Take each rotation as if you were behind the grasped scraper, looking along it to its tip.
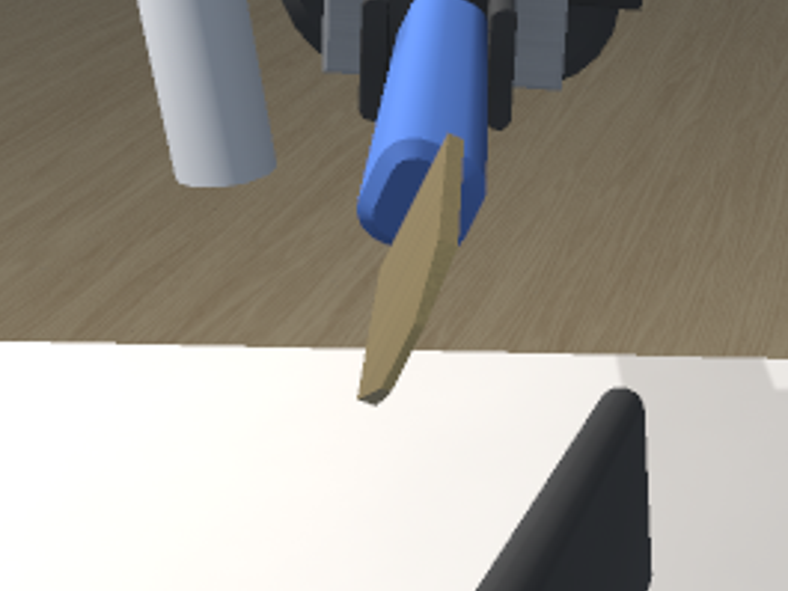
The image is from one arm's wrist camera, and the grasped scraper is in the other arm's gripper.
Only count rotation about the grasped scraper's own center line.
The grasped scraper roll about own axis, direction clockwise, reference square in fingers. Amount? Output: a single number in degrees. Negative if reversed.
-22
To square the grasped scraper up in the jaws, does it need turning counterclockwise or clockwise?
clockwise
